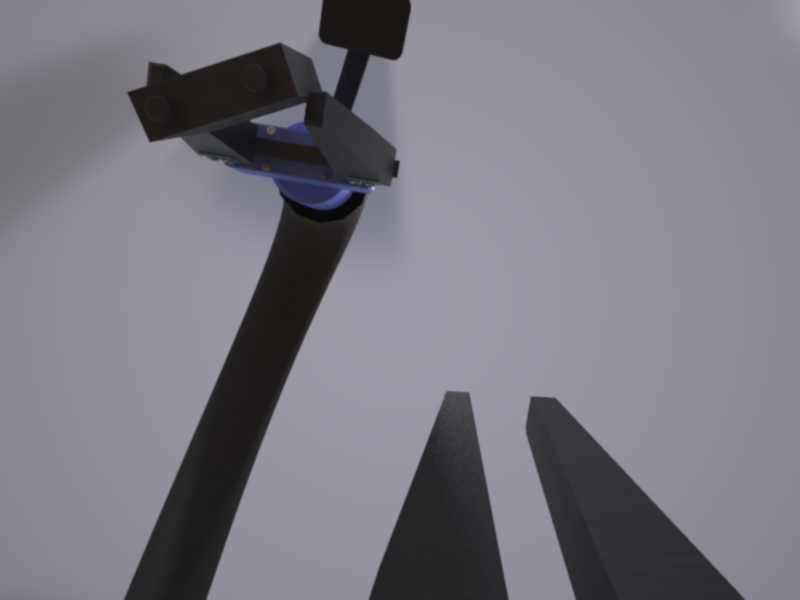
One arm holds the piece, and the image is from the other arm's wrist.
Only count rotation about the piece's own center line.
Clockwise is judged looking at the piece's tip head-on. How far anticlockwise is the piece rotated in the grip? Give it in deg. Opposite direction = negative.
25
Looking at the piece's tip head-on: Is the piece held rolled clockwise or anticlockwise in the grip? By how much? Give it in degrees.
Anticlockwise, 25 degrees
